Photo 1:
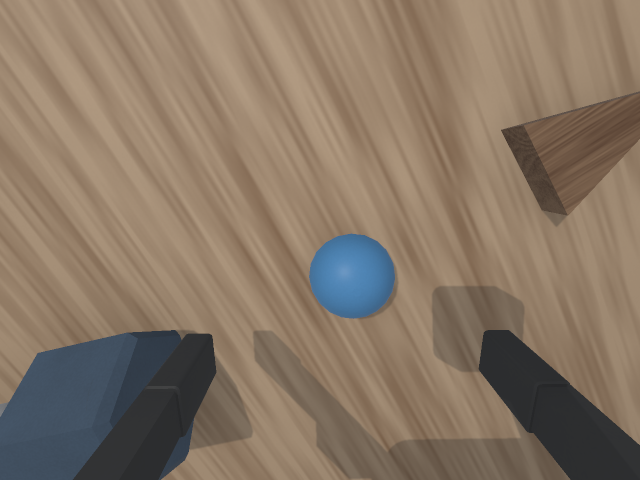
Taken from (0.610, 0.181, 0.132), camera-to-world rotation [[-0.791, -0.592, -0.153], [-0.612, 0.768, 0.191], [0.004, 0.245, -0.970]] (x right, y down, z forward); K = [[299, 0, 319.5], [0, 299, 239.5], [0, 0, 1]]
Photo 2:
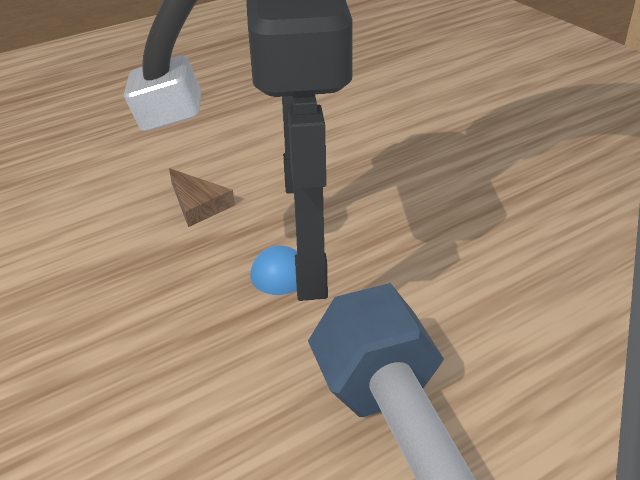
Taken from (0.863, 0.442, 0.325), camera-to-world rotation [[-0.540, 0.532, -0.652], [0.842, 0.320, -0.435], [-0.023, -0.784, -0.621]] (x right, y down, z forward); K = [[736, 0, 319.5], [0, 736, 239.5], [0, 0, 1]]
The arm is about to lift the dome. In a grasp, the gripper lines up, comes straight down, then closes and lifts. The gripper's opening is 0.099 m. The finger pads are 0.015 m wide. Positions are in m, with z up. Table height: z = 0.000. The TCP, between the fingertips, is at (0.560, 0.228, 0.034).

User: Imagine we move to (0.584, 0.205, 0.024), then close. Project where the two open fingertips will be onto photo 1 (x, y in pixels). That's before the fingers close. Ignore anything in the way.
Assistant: (202, 261) and (462, 258)

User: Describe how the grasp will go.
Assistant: The fingers miss it, and close on air.
